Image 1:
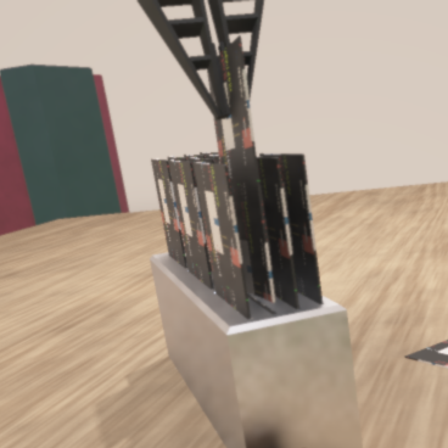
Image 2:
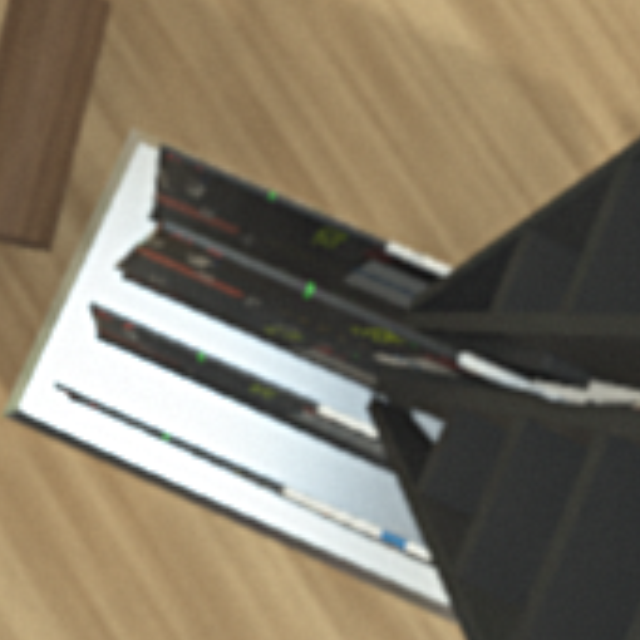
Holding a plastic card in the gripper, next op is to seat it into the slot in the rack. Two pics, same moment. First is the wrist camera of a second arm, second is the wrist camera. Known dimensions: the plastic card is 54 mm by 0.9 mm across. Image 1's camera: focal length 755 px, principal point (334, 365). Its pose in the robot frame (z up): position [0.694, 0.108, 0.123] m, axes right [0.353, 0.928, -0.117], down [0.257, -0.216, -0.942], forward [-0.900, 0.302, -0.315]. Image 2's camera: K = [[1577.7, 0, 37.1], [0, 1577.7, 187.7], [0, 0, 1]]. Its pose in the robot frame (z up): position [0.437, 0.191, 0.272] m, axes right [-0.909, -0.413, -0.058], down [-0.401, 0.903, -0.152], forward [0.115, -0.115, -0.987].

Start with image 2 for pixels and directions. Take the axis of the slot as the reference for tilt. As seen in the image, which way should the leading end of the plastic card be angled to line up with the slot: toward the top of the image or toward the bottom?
bottom

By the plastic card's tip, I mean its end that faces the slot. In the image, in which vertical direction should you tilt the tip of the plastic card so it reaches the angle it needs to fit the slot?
Down

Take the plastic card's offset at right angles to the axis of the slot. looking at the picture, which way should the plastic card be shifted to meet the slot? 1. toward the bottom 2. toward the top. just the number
1

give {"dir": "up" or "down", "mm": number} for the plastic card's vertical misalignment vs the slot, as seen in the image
{"dir": "up", "mm": 0.8}

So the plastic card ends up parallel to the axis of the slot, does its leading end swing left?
no

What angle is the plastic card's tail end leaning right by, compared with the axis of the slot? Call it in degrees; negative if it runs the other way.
3

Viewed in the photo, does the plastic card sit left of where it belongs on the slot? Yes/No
Yes
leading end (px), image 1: (254, 295)
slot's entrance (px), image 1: (254, 299)
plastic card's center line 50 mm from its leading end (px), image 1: (236, 158)
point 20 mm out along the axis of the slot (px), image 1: (246, 247)
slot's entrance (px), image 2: (312, 357)
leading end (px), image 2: (301, 350)
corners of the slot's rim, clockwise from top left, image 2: (132, 271), (501, 435), (497, 445), (128, 280)
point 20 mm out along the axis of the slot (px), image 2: (331, 349)
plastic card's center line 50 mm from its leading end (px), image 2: (383, 358)
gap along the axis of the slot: 2.2 mm
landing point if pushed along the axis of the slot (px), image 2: (299, 351)
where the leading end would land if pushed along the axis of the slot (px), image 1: (255, 300)

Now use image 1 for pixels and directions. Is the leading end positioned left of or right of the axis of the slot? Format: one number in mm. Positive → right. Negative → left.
0.4

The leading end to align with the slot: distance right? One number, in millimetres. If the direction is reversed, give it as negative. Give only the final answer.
-0.4
